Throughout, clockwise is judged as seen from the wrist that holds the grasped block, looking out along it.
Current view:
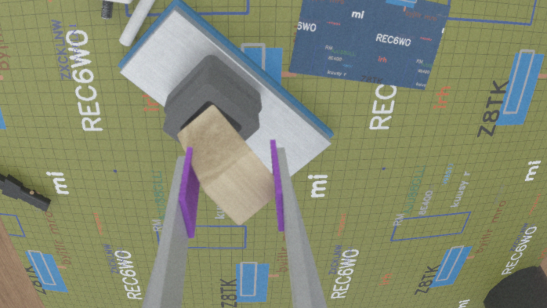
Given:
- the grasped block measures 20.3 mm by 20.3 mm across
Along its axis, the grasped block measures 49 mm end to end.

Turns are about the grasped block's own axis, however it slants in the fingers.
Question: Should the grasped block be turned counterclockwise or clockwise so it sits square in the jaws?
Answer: Clockwise

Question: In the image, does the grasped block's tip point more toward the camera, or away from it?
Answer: Away
